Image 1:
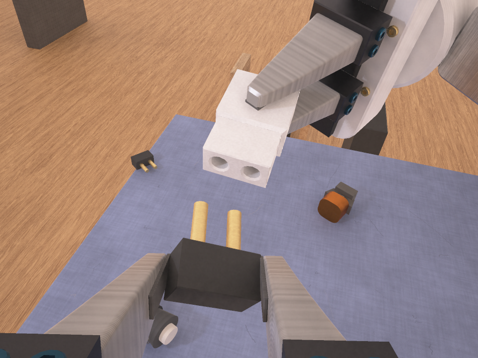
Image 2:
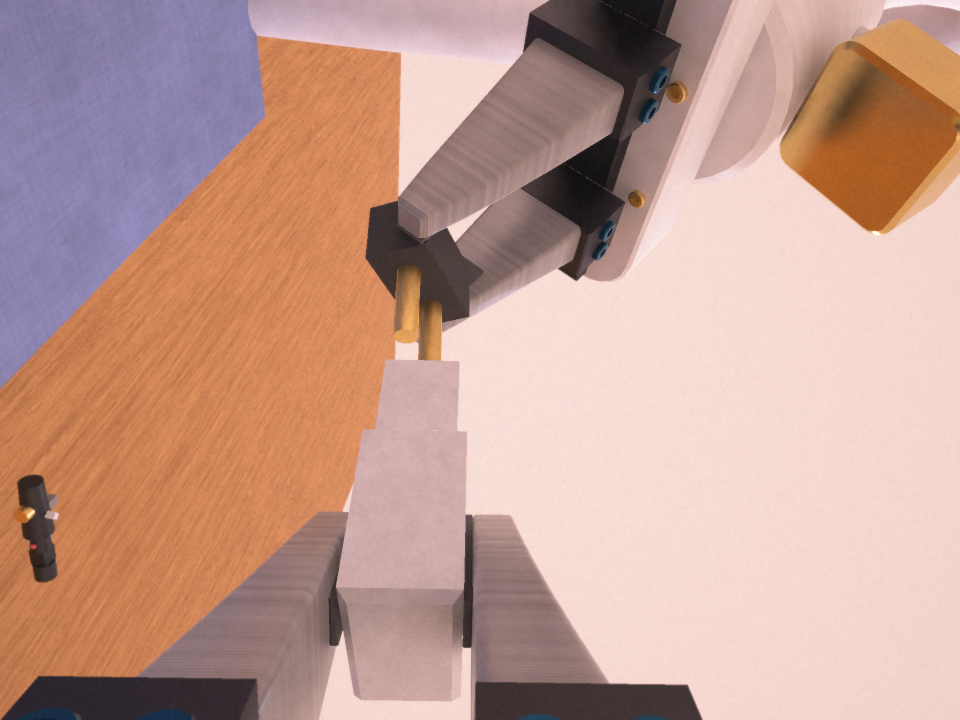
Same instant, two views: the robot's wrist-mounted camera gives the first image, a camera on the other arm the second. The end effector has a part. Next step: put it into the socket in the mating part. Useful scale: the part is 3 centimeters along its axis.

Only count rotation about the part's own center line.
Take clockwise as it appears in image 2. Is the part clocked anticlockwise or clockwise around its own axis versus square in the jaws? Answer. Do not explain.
Anticlockwise
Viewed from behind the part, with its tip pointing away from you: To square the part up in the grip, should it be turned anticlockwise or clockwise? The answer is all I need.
Anticlockwise
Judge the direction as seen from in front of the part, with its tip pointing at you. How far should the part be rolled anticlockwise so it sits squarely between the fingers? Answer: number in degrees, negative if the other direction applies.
-25
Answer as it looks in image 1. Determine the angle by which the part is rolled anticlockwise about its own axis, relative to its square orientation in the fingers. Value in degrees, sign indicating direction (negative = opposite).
-25
